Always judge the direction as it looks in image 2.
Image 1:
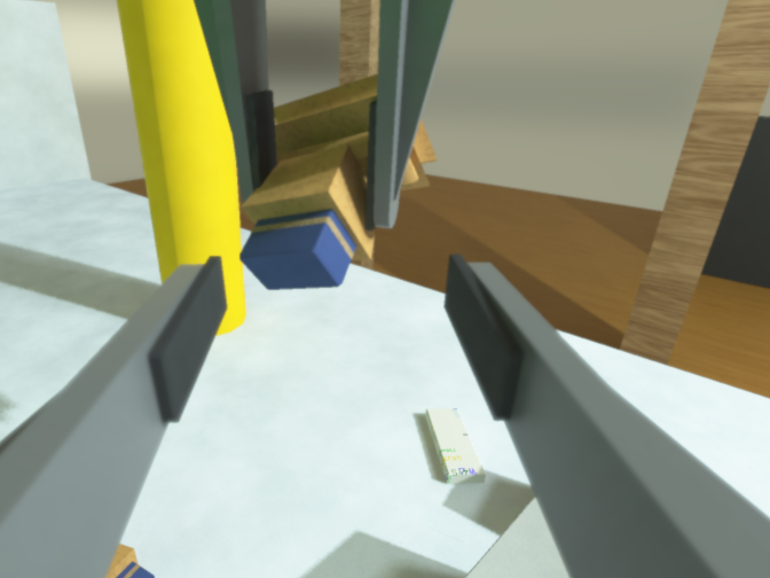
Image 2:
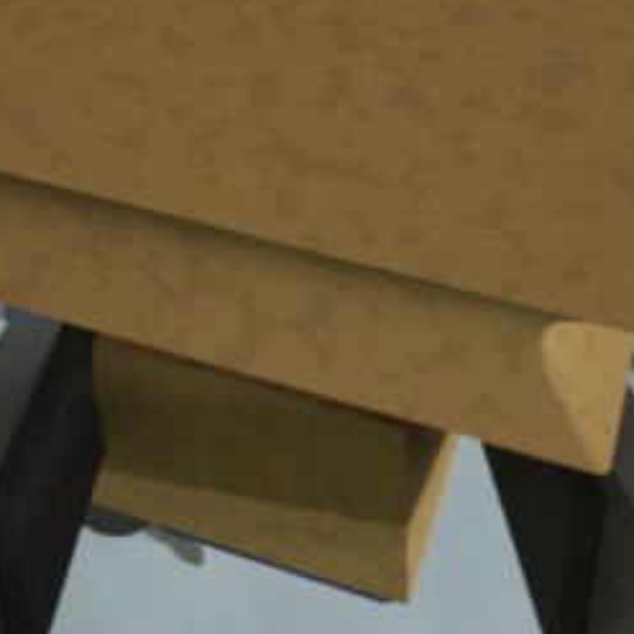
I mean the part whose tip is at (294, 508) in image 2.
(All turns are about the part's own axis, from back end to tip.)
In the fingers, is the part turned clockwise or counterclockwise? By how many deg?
Clockwise, 20 degrees

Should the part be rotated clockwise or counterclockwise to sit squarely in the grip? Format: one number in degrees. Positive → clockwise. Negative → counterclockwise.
-20

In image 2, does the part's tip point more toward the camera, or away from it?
Away
